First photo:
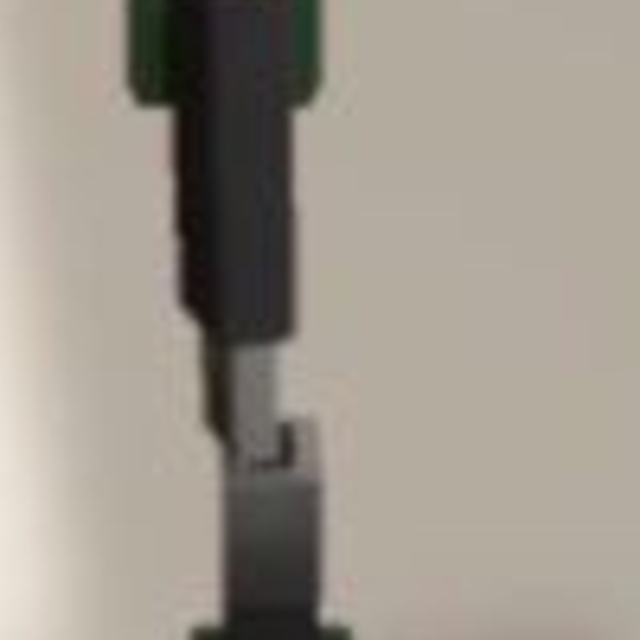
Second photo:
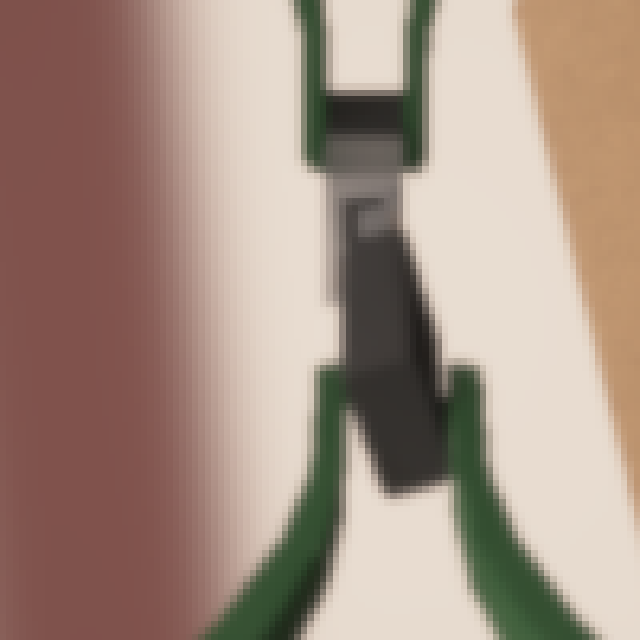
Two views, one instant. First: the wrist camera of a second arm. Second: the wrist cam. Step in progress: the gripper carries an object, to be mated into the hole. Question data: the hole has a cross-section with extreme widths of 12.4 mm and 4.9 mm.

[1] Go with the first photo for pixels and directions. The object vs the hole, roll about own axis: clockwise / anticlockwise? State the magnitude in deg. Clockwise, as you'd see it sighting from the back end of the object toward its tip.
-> Anticlockwise, 16.7°
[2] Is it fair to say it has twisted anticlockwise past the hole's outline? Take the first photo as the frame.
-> Yes
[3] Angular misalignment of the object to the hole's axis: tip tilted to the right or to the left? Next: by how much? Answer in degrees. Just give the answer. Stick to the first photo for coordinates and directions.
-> Right, 1.4°
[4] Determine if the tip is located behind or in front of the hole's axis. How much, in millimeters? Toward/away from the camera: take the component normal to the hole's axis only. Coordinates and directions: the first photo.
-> Behind, 0.5 mm
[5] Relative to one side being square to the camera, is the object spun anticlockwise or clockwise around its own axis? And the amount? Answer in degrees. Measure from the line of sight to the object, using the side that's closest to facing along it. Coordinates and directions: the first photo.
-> Anticlockwise, 15.5°
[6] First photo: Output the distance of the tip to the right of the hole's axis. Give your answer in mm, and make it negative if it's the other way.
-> -3.1
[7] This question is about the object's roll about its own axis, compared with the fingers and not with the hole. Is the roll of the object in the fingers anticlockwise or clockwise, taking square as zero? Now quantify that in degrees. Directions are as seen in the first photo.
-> Anticlockwise, 16.7°
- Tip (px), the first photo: [239, 442]
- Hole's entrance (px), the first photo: [271, 446]
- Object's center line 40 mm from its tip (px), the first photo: [225, 8]
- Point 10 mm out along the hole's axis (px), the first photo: [271, 347]
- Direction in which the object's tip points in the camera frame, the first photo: [0.02, 0.89, 0.45]
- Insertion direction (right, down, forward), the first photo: [0.00, 0.89, 0.45]
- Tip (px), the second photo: [388, 248]
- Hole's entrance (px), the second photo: [362, 244]
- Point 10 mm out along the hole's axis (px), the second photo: [361, 280]
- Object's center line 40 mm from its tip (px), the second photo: [397, 420]
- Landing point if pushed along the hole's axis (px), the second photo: [388, 248]
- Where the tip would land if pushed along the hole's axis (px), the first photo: [239, 444]
